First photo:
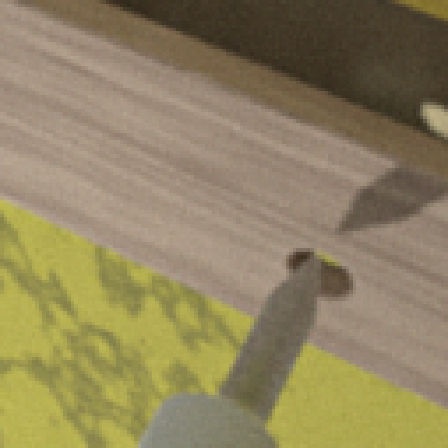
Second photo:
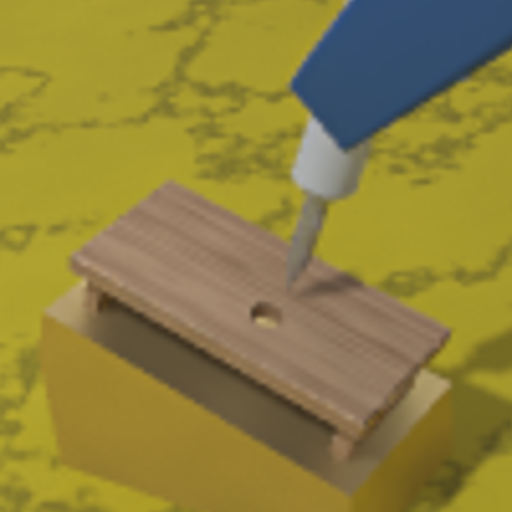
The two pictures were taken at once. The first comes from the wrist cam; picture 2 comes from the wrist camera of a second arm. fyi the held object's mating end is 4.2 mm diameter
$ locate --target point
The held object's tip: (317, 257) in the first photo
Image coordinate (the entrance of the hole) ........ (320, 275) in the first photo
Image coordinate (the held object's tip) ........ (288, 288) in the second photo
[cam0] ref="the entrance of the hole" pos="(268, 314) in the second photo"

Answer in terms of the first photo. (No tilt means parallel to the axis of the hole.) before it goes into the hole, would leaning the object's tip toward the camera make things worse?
no
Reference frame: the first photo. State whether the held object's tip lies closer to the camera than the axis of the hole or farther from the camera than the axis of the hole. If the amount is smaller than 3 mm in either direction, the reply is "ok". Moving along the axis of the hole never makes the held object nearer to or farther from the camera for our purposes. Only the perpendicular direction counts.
Closer
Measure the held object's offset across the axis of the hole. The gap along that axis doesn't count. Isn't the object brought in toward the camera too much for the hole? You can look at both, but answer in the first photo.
Yes
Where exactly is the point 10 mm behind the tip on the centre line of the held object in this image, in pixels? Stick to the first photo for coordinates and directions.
(274, 343)
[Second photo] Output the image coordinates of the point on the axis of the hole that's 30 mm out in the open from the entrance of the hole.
(306, 172)
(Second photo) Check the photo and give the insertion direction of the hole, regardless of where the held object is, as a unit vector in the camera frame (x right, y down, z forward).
[-0.07, 0.71, 0.70]
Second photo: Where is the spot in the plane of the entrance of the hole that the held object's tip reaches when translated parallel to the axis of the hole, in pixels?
(285, 297)
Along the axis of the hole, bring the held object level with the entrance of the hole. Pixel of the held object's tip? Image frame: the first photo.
(326, 237)
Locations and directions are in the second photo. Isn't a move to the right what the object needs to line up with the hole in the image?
No
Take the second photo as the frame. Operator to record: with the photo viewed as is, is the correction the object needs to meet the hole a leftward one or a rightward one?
Leftward
